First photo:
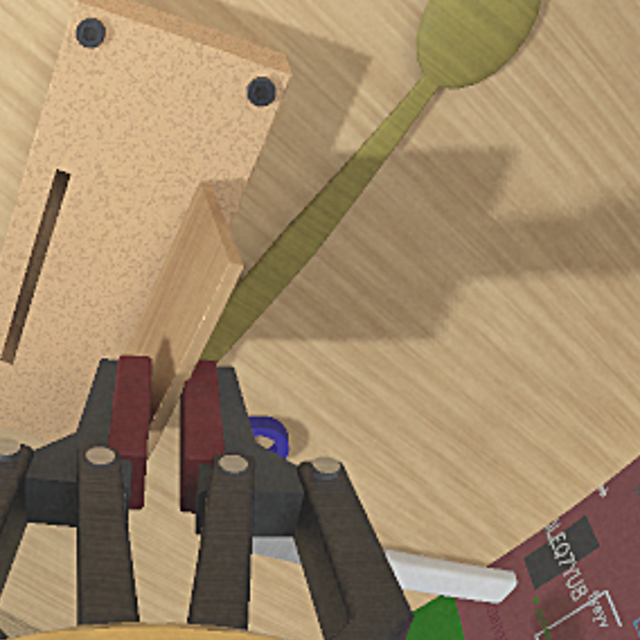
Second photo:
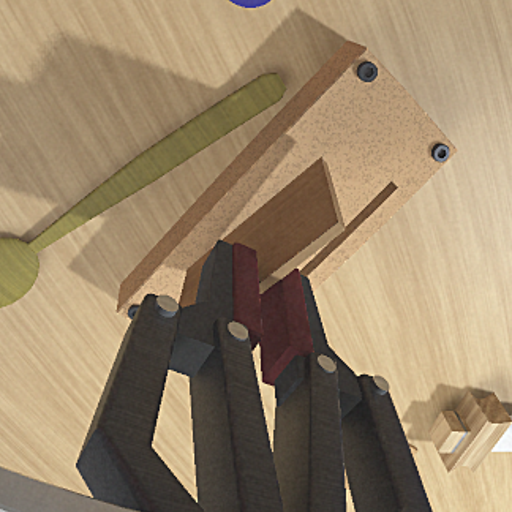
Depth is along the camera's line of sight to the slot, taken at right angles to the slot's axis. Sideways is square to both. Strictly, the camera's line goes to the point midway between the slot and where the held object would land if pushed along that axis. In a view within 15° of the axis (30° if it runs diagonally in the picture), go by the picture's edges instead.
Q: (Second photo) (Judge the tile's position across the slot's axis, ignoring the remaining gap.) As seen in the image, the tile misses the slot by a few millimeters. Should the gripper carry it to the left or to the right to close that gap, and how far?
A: To the right, 21 mm

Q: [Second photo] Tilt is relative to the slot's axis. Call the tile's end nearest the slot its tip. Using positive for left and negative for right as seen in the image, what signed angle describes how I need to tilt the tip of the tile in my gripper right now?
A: 9°

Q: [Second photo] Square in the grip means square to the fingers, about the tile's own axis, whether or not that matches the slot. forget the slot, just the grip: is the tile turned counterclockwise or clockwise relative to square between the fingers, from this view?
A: clockwise

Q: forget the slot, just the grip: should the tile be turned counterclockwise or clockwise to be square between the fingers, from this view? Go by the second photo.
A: counterclockwise

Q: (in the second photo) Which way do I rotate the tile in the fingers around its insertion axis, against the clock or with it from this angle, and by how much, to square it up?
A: Against the clock, 18°

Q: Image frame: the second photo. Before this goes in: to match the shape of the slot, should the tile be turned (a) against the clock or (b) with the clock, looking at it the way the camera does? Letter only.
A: a

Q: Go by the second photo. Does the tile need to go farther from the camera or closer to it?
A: Farther from the camera, by 24 mm.
